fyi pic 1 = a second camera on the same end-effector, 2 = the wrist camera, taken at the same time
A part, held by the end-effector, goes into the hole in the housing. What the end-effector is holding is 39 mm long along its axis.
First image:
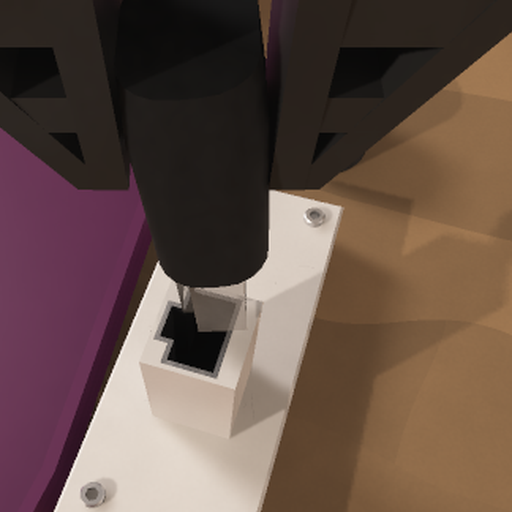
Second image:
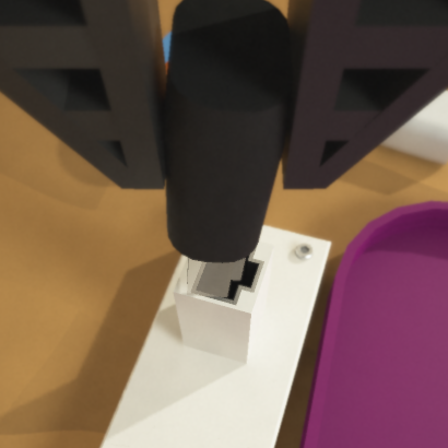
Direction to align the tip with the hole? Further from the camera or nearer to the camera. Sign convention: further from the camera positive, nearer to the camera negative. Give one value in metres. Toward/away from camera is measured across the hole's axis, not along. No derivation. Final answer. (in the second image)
0.003
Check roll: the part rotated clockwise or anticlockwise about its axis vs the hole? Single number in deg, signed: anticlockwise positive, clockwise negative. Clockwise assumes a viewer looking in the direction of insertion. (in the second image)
17.5
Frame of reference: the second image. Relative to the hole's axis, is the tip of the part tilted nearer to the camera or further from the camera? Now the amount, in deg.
further, 1.8°
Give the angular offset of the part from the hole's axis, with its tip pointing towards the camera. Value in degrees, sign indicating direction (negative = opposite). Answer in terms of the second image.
-1.8
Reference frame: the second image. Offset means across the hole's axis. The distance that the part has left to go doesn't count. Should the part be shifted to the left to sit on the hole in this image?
No
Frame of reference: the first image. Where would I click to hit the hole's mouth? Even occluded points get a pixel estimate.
x=202, y=331
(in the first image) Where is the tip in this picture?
x=222, y=296
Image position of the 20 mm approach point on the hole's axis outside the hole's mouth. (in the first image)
x=201, y=248
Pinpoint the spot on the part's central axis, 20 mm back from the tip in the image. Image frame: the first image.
x=209, y=195
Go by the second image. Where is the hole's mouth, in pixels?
x=224, y=267
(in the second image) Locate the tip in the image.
x=207, y=266
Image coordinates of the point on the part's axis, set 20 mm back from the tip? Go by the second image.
x=216, y=184
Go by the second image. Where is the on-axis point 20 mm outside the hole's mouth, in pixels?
x=223, y=189
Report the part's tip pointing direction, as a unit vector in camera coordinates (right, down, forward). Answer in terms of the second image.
[-0.10, 0.38, 0.92]
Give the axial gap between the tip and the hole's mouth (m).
0.005 m
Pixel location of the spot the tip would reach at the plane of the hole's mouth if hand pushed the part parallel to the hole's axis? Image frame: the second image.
x=208, y=281
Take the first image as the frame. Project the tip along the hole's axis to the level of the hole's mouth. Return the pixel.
x=221, y=313
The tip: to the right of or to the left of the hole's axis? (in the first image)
right
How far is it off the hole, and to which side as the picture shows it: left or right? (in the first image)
3 mm to the right
